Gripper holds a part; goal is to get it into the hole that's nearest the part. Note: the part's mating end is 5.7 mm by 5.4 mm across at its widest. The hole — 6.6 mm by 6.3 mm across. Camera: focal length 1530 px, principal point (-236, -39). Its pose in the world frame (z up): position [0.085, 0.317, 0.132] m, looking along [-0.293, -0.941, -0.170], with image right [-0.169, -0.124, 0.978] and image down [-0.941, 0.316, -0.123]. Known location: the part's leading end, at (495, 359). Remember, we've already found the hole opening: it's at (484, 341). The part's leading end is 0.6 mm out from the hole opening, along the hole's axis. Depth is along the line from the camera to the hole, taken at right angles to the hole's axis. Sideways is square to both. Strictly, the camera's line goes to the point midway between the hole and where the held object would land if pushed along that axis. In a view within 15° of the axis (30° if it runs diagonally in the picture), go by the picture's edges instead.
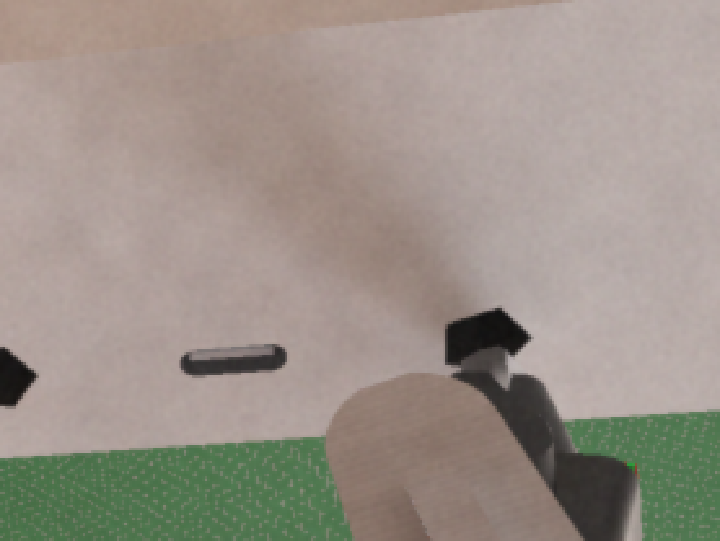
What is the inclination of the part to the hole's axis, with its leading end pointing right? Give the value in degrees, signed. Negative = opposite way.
11.9
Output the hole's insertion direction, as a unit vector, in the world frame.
[0.16, -0.99, 0.00]
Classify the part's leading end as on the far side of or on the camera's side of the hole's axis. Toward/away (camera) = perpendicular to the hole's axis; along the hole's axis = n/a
far side
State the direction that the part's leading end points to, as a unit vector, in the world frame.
[-0.03, -0.96, 0.28]
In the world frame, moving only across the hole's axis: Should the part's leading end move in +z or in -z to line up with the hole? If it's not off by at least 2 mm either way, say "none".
none
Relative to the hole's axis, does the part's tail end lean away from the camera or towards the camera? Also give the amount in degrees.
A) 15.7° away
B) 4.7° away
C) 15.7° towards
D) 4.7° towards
C
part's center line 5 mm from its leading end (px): (496, 393)
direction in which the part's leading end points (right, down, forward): [0.40, -0.31, 0.86]
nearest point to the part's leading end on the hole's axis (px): (487, 346)
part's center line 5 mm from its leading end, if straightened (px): (516, 404)
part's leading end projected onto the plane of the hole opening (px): (492, 354)
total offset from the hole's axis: 2 mm
